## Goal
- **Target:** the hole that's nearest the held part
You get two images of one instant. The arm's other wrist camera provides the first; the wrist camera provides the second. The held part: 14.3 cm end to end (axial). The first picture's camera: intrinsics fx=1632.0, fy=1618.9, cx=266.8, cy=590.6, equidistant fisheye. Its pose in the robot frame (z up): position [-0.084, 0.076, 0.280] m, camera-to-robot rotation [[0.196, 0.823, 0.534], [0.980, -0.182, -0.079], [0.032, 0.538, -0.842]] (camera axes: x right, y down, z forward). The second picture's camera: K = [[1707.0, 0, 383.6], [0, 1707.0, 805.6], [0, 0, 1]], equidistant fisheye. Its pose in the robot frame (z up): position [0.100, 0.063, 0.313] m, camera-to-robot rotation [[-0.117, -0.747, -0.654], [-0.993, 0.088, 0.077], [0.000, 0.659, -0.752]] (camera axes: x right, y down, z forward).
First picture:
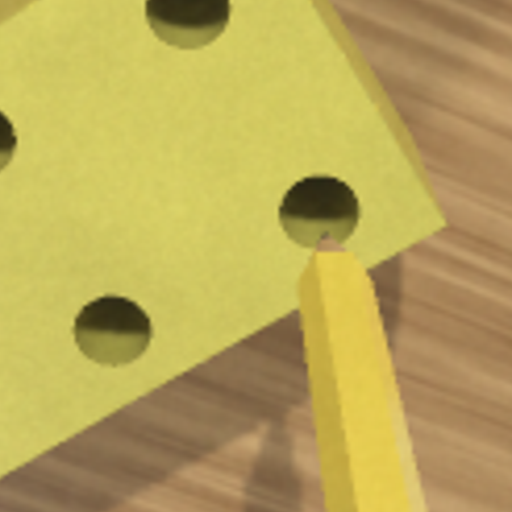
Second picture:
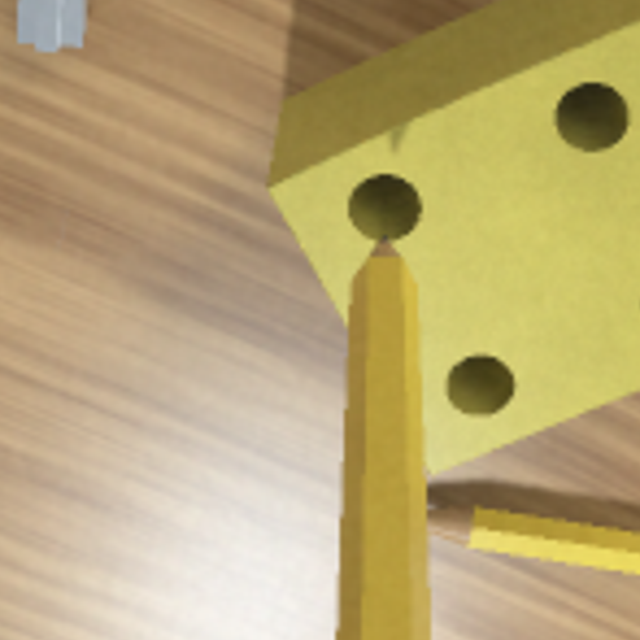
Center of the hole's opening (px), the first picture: (319,212)
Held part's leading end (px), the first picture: (325,236)
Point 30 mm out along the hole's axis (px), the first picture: (333,286)
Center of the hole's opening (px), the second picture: (384,208)
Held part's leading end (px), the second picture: (383,238)
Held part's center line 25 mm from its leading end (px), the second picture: (383,303)
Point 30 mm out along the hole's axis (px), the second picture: (385,280)
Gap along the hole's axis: 12.0 mm
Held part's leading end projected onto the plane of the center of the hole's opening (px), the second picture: (383,211)
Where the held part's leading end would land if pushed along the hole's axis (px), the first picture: (320,209)
